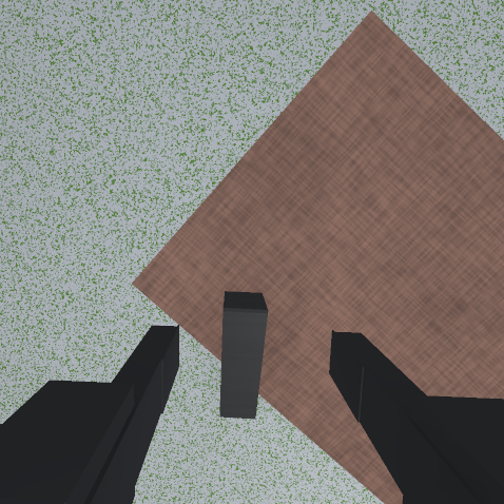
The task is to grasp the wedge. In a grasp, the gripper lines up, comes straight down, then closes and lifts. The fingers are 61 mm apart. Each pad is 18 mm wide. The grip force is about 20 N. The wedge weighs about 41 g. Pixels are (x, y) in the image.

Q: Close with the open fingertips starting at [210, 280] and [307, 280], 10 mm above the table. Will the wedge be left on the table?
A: Yes
